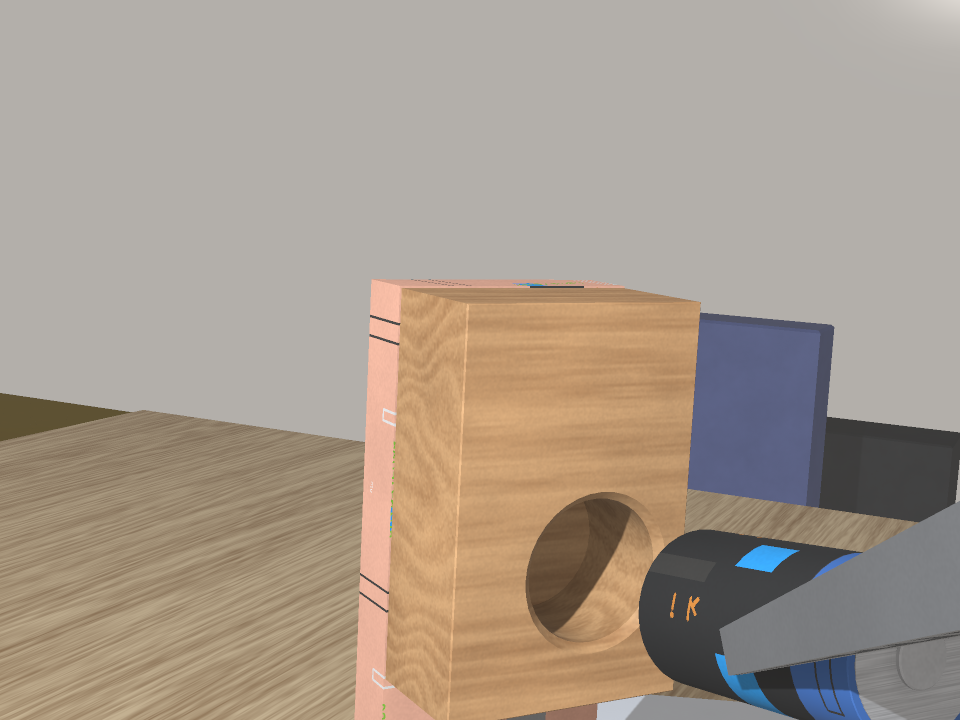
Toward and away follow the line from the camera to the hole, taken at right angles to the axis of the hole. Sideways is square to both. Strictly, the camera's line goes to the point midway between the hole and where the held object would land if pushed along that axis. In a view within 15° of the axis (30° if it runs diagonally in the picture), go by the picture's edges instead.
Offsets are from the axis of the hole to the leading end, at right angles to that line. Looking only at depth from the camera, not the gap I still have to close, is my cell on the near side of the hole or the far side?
It's on the far side.
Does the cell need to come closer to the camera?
Yes.
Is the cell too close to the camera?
No.
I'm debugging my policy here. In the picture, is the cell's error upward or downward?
Upward
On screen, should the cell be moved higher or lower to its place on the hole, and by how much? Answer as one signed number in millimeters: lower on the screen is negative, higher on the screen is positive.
-3.5 mm
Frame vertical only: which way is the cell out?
Toward the top
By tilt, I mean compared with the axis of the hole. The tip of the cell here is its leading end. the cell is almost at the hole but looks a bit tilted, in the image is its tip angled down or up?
its tip is angled down.
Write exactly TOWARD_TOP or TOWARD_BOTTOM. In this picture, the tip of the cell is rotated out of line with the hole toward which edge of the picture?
TOWARD_BOTTOM
